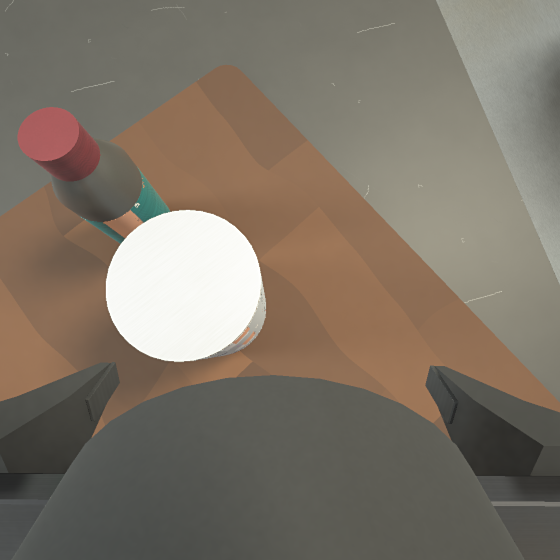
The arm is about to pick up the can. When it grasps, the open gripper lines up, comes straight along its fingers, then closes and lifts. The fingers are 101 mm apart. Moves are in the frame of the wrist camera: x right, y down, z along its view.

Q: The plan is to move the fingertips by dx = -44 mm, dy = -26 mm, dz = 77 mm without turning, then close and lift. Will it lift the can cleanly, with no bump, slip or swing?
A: Yes

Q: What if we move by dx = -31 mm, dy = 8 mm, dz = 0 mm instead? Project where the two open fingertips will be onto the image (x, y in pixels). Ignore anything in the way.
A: (24, 396) and (334, 399)

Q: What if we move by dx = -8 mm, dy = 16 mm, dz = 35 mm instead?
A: (139, 386) and (373, 388)

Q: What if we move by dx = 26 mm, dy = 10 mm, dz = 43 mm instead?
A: (222, 368) and (443, 370)
